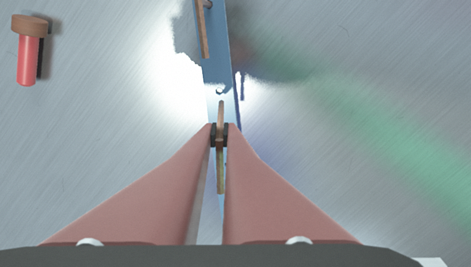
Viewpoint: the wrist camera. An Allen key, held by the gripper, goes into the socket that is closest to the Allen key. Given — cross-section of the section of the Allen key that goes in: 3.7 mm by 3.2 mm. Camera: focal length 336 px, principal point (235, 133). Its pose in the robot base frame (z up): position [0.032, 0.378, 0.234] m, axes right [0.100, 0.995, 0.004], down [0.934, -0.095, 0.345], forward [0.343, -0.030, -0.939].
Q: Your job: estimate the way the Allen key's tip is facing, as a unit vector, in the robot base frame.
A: [0.00, -0.02, -1.00]
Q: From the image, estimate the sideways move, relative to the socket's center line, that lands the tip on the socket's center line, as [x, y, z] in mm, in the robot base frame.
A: [-2.8, -1.8, 0.0]
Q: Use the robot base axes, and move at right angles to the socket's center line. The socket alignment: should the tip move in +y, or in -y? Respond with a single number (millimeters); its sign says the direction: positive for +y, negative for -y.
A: -1.8
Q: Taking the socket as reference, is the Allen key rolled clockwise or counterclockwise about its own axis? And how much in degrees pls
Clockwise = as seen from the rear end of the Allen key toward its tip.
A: Hard to tell from this view: probably between 28° clockwise and 14° counterclockwise. A closer look or another angle would help.
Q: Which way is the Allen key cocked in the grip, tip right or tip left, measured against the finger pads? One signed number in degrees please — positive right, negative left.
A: -1
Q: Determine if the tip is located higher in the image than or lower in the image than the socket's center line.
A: lower
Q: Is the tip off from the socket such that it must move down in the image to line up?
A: no
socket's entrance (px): (219, 91)
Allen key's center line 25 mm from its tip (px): (220, 114)
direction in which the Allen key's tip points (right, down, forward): [-0.03, -0.35, 0.94]
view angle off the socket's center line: 13°
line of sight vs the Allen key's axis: 15°
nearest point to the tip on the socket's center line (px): (217, 98)
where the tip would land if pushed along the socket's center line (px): (222, 95)
